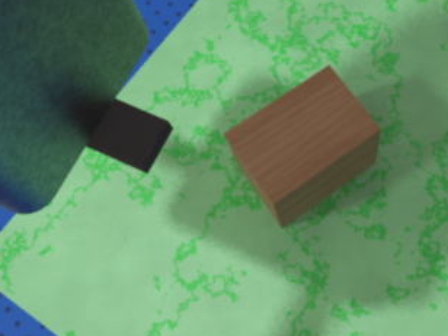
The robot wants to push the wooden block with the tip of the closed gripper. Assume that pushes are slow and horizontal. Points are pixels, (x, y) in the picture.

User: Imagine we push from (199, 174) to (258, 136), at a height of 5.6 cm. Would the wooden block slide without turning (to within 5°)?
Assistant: No.

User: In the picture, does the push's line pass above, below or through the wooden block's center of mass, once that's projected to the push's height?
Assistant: Above it

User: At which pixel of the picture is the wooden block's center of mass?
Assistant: (304, 149)

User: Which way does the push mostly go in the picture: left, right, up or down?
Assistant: right
